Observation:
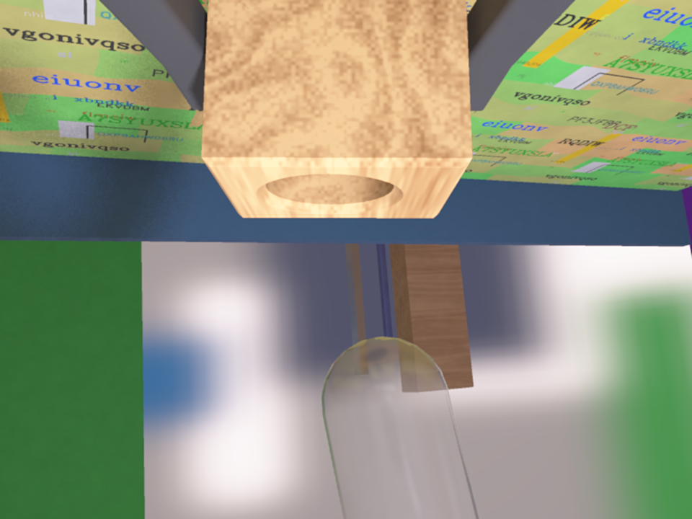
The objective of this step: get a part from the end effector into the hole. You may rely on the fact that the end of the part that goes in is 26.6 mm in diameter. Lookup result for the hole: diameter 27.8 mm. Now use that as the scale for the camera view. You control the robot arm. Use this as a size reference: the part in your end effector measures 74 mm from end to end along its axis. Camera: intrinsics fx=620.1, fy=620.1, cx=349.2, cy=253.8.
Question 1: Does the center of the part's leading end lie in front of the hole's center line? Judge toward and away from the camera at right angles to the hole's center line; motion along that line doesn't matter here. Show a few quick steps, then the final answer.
Tip at [370, 339], hole at [329, 196]
Gap along the axis ≈ 30.5 mm
Pushed straight in, it lands at [369, 200]
Its miss has a component of 3.7 px away from the viewer
Scale that way ≈ 1.24 px/mm
Offset = 3.7 / 1.24 = 3.0 mm
Answer: no
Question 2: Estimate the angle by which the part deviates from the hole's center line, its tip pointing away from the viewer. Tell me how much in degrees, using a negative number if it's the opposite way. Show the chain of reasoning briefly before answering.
If it were straight, the part would be seen about 87° from end-on
It's seen about 86° from end-on
Its back end leans 87 - 86 = 1° toward the viewer, so its tip points away from the viewer
Answer: 1
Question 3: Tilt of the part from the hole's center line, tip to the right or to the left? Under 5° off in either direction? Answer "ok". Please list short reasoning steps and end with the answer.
Tip at [370, 339]
30 mm back along its center line: [403, 485]
If it were straight, that would be at [372, 488]
The difference has a component of 31.4 px to the right
At about 4.93 px/mm, that's 31.4 / 4.93 = 6.4 mm
Its back end leans asin(6.4 / 30) = 12° that way, so its tip points to the left
Answer: left
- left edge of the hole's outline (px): [265, 196]
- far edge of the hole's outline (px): [331, 212]
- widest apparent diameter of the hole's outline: 129 px
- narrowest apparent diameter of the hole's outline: 35 px
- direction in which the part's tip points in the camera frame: [-0.21, -0.95, 0.21]
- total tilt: 12°
